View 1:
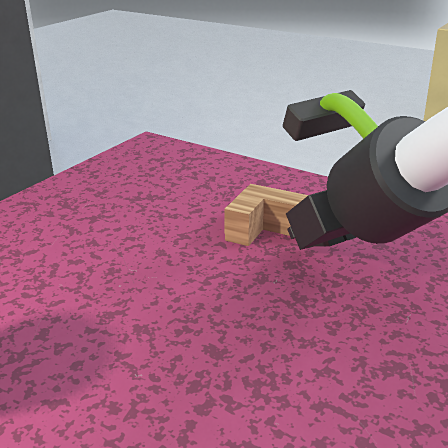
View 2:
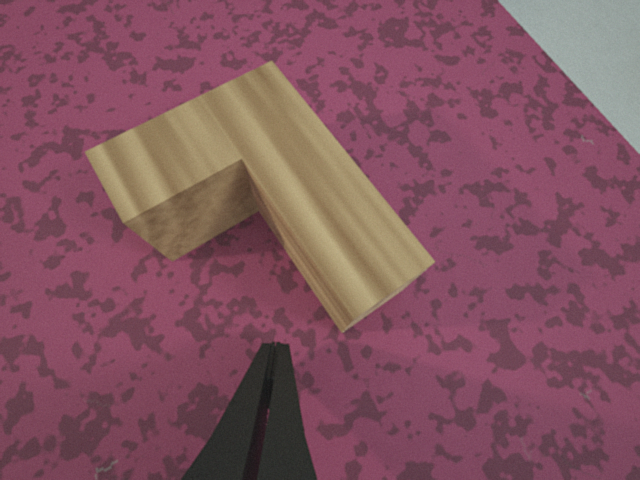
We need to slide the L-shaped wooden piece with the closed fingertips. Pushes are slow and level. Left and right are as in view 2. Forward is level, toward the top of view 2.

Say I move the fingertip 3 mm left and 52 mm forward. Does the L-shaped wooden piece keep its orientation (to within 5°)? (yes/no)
no
